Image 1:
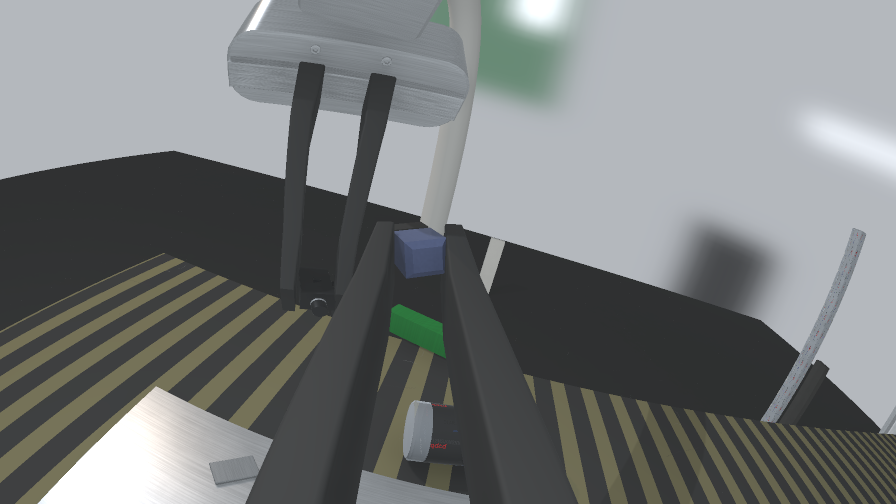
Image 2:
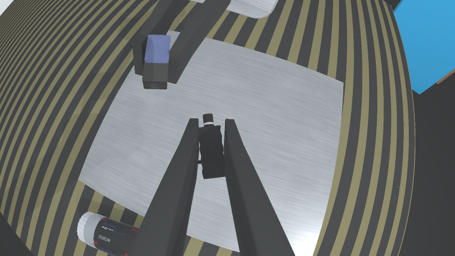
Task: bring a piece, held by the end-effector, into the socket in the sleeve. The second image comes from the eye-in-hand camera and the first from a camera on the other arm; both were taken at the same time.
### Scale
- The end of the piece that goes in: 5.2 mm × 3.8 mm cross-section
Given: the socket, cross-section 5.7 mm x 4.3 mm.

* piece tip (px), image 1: (320, 311)
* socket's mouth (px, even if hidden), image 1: (404, 238)
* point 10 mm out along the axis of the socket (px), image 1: (396, 231)
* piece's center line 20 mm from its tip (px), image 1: (314, 286)
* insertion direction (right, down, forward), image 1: [0.33, 0.24, -0.91]
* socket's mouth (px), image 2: (155, 85)
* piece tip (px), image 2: (207, 114)
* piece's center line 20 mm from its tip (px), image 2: (211, 153)
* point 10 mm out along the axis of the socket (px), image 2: (153, 108)
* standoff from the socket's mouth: 6 mm
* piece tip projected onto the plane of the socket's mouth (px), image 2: (207, 104)
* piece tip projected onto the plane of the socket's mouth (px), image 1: (321, 319)
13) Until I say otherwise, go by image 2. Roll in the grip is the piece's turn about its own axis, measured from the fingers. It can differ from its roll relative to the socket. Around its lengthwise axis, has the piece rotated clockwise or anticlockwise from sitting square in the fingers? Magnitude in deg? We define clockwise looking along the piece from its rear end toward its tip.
0°
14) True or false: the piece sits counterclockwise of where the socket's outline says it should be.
True.
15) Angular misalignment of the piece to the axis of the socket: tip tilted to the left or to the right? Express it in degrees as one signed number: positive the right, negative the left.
-4
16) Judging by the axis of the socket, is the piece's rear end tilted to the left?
no
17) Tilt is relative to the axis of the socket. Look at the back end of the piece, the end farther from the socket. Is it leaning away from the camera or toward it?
Toward it
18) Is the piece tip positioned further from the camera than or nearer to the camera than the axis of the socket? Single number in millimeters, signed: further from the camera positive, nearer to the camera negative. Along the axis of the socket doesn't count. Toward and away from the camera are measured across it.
24
